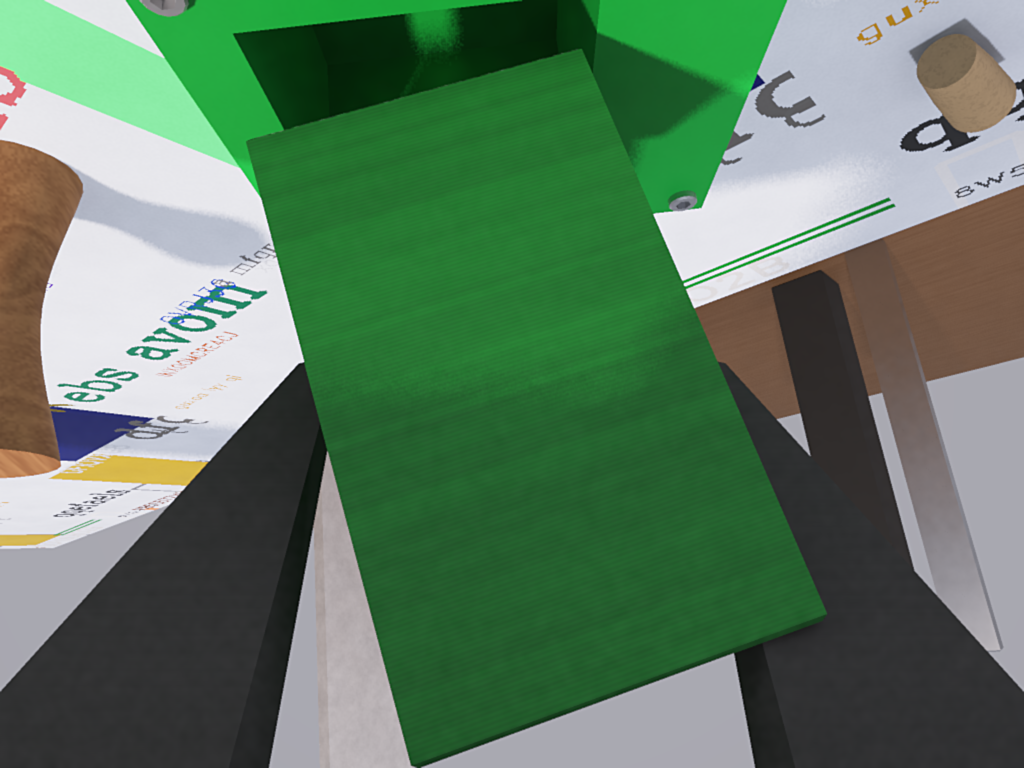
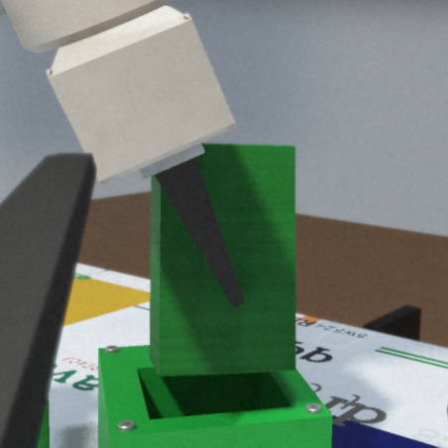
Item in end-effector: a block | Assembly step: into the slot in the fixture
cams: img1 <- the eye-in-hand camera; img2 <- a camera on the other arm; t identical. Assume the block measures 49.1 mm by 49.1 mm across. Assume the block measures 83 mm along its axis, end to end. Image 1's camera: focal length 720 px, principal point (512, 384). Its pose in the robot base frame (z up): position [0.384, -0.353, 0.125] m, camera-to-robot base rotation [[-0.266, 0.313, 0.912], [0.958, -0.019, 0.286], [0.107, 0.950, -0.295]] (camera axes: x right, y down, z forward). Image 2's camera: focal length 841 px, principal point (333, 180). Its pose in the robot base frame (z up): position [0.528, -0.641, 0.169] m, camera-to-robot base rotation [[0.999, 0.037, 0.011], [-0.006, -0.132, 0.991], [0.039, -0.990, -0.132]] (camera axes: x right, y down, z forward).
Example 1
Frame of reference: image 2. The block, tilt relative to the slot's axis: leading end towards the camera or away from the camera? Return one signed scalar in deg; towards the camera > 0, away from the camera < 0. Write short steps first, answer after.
If it were straight, the block would be seen about 70° from end-on
It's seen about 82° from end-on
Its rear end leans 82 - 70 = 12° away from the camera, so its leading end points towards the camera
Final answer: +12
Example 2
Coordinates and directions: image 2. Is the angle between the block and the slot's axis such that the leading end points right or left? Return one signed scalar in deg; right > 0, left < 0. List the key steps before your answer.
Leading end at (218, 364)
50 mm back along its center line: (219, 234)
If it were straight, that would be at (221, 237)
The difference has a component of 2.1 px left
At about 2.64 px/mm, that's 2.1 / 2.64 = 0.8 mm
Its rear end leans asin(0.8 / 50) = 1° that way, so its leading end points right
Final answer: +1
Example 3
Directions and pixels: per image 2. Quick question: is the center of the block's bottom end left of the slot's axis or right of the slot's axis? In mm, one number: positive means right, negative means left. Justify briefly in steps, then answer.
Leading end at (218, 364), slot at (210, 386)
Gap along the axis ≈ 9.4 mm
Pushed straight in, it lands at (218, 388)
Its miss has a component of 7.6 px right
Scale that way ≈ 2.61 px/mm
Offset = 7.6 / 2.61 = 2.9 mm
Final answer: +2.9
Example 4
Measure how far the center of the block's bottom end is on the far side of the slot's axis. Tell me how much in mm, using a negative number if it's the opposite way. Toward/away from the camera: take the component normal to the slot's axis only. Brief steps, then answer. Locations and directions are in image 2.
Image 2: leading end at (218, 364), slot at (210, 386)
Image 1: leading end at (433, 185), slot at (440, 129)
Let g be the gap along the axis, d the offset away from image 2's camera, and s the offset to the right in image 2
s ≈ 2.9 mm
In image 2 it looks 8.1 mm out along the axis: 0.93 g + 0.37 d = 8.1
In image 1 it looks -2.1 mm across the axis (right is positive): 0.99 d - 0.11 s = -2.1
Solving: g = 9.4 mm, d = -1.8 mm
Final answer: -1.8
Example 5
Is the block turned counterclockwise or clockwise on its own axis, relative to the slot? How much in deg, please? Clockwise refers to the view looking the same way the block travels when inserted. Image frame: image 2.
clockwise, 2 deg
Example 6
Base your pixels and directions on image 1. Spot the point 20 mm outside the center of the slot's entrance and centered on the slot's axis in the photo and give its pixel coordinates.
(450, 231)
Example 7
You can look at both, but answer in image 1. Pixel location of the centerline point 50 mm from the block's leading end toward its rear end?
(526, 456)
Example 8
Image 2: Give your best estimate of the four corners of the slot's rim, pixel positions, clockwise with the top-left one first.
(136, 368), (260, 359), (292, 406), (149, 419)
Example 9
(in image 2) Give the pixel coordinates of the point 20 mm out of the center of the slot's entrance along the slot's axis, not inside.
(211, 336)
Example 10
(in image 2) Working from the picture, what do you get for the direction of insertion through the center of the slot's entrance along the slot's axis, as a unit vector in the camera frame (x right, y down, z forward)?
[-0.04, 0.99, 0.13]
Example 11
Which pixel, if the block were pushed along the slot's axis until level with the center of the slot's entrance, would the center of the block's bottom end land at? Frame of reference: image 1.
(429, 139)
